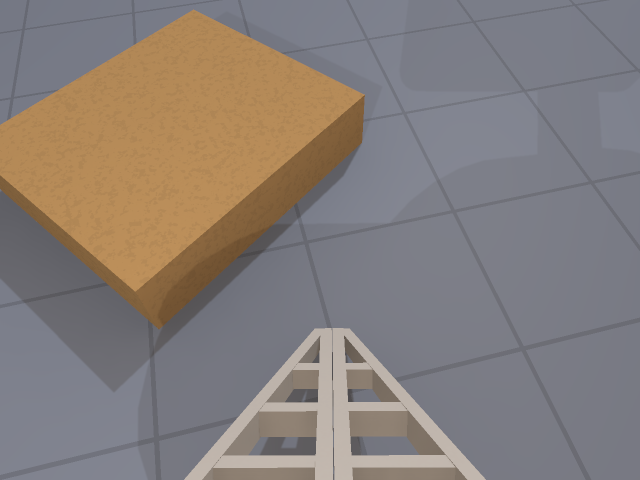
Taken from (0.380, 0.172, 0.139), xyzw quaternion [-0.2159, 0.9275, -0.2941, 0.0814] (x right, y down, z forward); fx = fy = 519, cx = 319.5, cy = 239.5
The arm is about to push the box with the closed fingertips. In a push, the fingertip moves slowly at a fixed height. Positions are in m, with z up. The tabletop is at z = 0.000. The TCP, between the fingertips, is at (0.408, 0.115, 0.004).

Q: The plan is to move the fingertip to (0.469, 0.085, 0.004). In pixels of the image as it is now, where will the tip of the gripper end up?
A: (211, 190)

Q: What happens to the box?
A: It slides along with almost no turn.

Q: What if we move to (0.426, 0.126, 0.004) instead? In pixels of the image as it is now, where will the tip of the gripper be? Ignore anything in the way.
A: (255, 340)

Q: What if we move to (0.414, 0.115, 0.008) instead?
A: (313, 320)
